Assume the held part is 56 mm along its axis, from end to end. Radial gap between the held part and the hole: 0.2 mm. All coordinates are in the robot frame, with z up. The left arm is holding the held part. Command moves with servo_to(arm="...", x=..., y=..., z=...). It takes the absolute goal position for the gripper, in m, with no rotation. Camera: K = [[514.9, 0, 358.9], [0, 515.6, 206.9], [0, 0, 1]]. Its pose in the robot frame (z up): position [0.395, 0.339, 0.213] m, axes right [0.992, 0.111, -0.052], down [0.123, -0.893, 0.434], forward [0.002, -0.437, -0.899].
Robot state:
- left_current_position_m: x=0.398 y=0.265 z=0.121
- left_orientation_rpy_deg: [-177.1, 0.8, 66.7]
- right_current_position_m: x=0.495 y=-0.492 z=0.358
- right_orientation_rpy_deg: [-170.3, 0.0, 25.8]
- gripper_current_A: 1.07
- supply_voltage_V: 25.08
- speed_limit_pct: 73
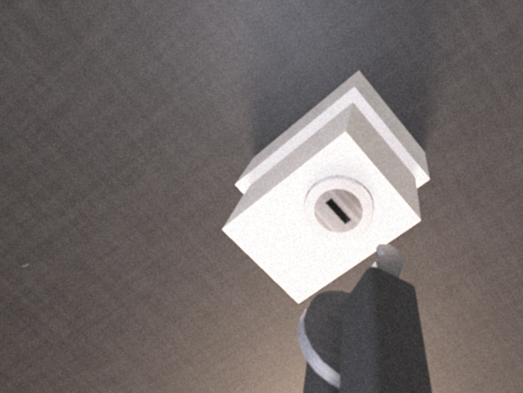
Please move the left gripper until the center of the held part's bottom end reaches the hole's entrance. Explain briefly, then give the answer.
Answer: Now at x=0.398 y=0.265 z=0.121
Move by x=-0.017 y=0.005 z=-0.009
x: 0.398 - 0.017 = 0.381
y: 0.265 + 0.005 = 0.270
z: 0.121 - 0.009 = 0.112
Answer: servo_to(arm="left", x=0.381, y=0.270, z=0.112)
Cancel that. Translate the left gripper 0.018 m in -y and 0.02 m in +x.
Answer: servo_to(arm="left", x=0.418, y=0.247, z=0.121)
